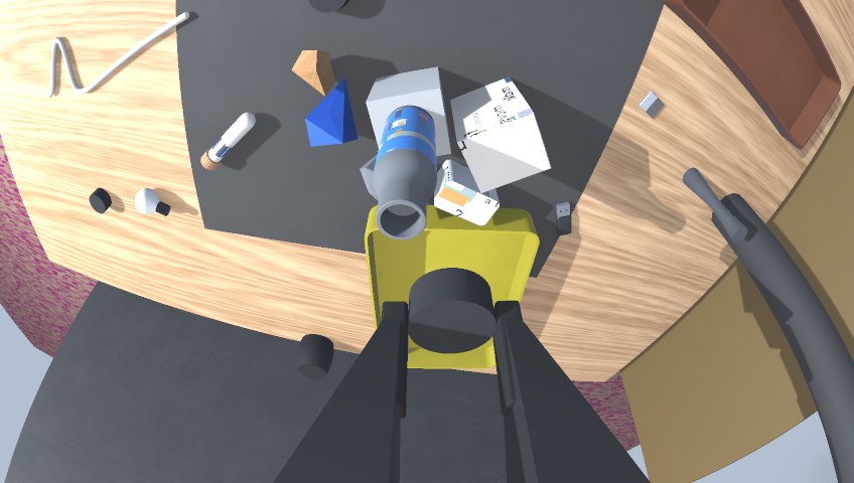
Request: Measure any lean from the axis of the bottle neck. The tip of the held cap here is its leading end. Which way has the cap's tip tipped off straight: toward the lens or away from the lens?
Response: Away from the lens, by 2.3°.

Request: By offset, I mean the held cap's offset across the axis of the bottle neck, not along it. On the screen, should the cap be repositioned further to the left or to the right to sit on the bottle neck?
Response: It should be repositioned further to the left.

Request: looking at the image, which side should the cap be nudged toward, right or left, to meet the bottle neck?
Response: left

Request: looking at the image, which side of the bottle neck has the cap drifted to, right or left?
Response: right
